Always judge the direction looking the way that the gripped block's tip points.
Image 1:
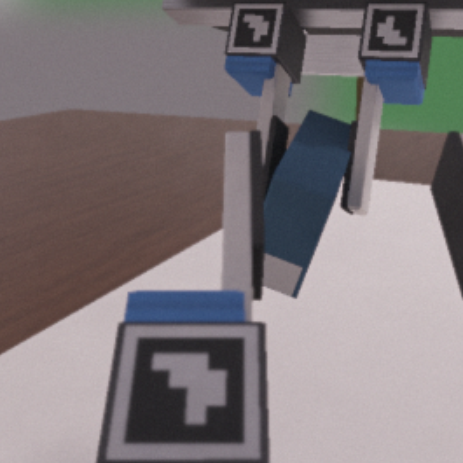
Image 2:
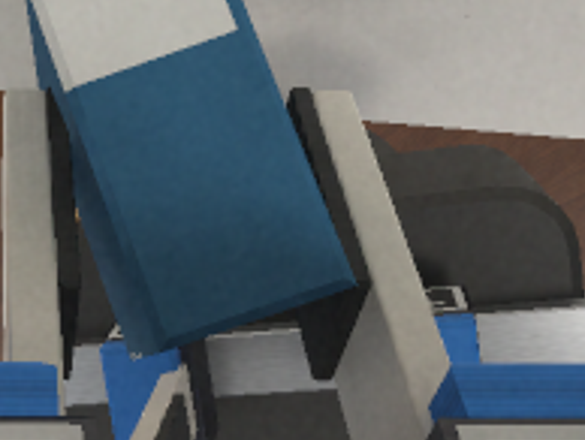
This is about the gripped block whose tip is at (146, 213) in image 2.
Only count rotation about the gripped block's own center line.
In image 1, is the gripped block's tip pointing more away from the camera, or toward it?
toward
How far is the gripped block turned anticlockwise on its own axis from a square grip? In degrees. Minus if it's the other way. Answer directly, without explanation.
19
